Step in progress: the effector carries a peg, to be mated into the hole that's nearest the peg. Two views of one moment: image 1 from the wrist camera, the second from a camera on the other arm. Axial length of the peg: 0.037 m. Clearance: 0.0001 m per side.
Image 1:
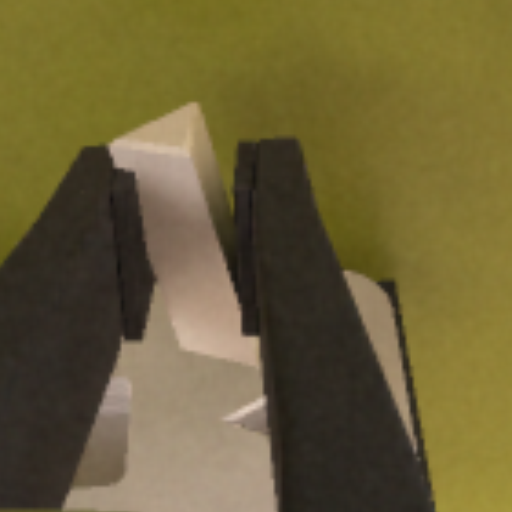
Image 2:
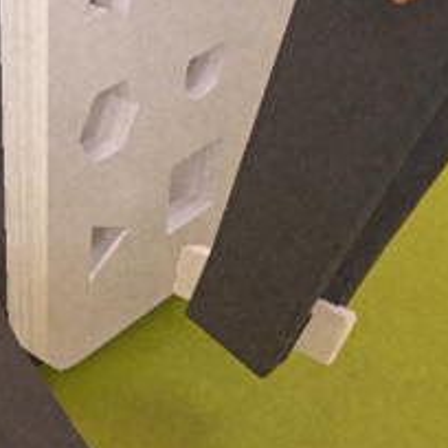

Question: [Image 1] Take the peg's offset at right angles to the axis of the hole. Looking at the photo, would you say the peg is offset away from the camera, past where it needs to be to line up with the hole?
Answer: No

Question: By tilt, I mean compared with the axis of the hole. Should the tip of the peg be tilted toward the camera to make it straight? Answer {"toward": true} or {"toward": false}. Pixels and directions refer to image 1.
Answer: {"toward": false}

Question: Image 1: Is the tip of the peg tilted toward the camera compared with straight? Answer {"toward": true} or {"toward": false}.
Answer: {"toward": true}

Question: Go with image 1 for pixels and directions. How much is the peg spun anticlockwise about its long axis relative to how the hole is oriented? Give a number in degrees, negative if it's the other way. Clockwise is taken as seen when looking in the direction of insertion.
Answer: -2

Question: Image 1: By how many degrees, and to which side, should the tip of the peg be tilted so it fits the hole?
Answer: 10° to the left

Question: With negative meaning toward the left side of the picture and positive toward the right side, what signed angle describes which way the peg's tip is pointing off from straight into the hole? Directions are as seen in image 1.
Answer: +10°

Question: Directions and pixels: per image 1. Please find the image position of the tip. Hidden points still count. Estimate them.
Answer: (235, 343)

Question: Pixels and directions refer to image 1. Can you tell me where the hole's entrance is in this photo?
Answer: (283, 414)

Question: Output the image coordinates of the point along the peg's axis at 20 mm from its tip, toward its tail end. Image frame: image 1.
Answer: (198, 233)

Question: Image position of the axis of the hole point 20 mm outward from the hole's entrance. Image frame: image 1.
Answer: (277, 320)

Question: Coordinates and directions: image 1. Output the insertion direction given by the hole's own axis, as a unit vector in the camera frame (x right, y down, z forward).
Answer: [0.01, 0.82, 0.57]

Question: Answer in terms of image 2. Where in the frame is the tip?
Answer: (184, 260)

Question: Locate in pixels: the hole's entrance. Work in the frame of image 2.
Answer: (104, 244)

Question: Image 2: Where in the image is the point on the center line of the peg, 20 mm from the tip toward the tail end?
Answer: (268, 298)

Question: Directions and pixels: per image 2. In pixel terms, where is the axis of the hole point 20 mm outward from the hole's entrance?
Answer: (174, 282)

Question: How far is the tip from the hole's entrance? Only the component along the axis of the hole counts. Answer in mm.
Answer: 17.7 mm

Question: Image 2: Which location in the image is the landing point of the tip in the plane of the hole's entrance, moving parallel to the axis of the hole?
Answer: (122, 228)

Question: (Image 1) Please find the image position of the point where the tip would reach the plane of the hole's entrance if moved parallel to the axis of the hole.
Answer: (242, 425)

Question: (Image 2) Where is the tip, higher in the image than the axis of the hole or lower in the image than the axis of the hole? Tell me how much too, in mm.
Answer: 5.2 mm higher

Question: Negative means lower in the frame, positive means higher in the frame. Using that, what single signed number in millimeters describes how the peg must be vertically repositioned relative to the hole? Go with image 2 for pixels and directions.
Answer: -5.2 mm

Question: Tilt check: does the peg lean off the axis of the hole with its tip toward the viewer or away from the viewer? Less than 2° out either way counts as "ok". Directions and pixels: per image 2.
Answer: toward

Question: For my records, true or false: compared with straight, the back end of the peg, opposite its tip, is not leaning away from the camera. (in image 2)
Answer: False
